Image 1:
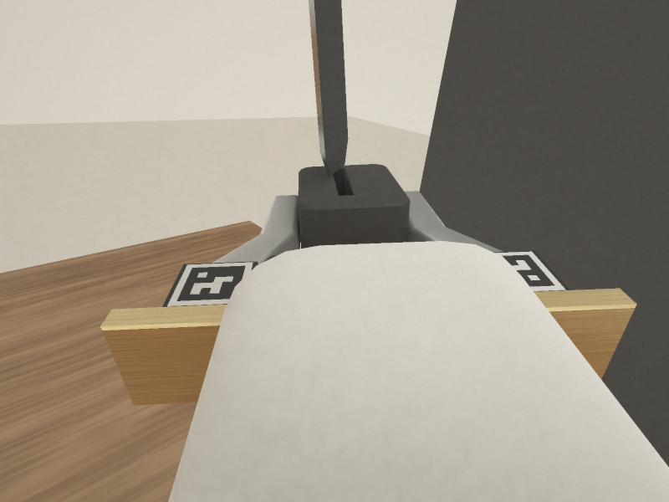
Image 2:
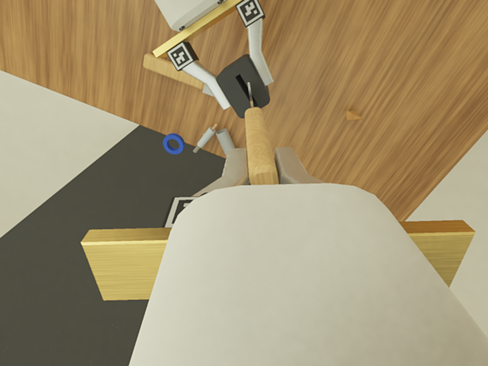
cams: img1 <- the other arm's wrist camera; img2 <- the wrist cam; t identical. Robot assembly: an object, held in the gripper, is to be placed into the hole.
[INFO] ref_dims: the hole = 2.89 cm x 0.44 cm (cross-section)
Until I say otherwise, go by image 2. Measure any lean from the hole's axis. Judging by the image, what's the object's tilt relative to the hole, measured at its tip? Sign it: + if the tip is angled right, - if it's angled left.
-4°
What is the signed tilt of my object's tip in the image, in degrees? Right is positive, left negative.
-4°
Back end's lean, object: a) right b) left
a
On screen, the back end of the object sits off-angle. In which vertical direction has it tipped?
Down
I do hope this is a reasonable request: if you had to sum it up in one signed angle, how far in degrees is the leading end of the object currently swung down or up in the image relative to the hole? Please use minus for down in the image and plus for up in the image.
+2°
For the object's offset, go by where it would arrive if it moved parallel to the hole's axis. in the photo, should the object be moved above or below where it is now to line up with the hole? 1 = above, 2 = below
1
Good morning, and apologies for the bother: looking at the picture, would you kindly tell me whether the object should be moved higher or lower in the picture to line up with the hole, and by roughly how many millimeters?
Higher, by 3.6 mm
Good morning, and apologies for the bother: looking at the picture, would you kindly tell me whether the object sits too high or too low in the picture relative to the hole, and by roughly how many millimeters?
Too low, by 3.6 mm
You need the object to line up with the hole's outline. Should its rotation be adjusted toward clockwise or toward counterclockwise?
It should be adjusted toward counterclockwise.
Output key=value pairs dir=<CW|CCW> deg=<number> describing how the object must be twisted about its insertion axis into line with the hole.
dir=CCW deg=21
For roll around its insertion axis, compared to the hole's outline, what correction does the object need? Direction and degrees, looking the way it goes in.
Counterclockwise 21°
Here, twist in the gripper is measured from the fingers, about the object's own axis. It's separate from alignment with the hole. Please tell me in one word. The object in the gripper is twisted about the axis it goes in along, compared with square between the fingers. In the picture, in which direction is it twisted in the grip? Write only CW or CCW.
CCW
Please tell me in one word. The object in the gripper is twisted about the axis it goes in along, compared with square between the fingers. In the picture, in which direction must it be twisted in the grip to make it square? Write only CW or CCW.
CW
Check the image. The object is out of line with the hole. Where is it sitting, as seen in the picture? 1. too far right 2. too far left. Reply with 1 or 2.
1
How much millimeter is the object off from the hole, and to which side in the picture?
3.5 mm to the right
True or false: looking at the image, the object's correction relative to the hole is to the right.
False
